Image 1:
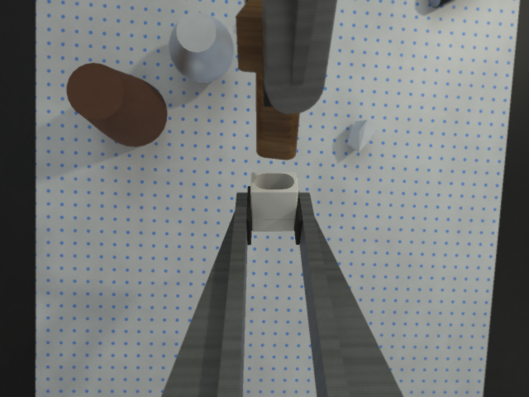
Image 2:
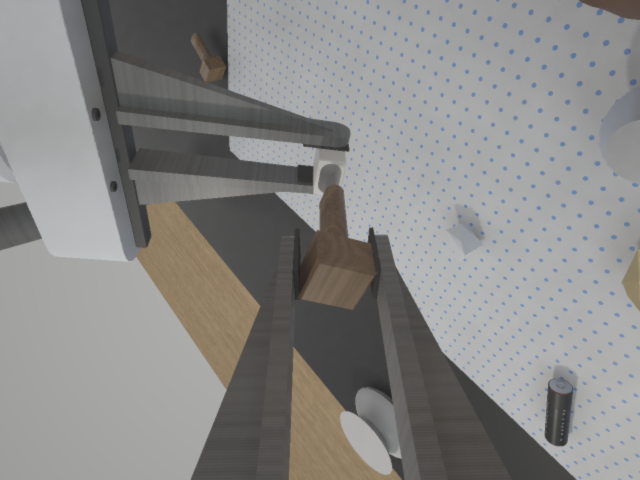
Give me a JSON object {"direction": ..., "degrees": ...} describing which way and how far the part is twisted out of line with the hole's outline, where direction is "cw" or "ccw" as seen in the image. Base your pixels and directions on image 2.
{"direction": "cw", "degrees": 10}

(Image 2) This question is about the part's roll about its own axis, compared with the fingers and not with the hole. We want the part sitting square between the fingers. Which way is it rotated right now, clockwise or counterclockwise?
Right now it's rotated clockwise, by 20°.
